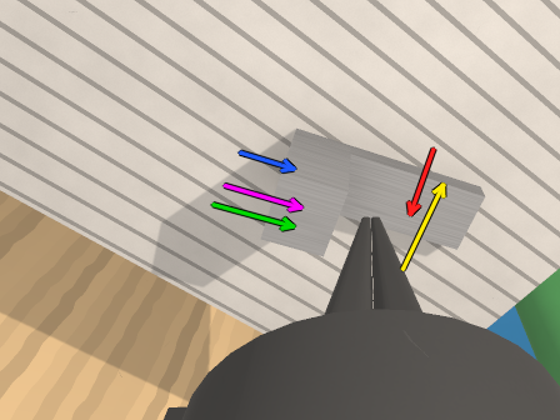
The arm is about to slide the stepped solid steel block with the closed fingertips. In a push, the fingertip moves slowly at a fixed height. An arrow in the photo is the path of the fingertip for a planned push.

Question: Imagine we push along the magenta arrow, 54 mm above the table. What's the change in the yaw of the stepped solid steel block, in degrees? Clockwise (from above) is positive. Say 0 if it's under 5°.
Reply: 0

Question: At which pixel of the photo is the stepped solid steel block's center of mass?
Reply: (345, 192)

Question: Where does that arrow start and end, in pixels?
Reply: From (225, 185) to (300, 207)
